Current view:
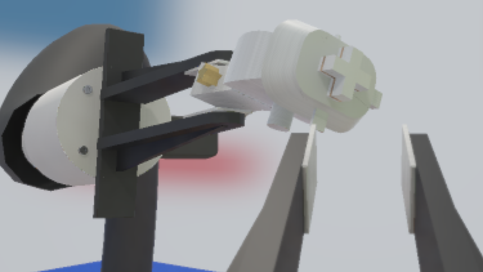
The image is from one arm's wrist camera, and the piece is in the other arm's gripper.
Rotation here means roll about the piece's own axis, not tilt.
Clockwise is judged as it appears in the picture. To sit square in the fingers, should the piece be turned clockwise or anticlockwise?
anticlockwise

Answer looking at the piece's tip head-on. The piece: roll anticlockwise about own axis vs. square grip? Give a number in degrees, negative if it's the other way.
-16.2
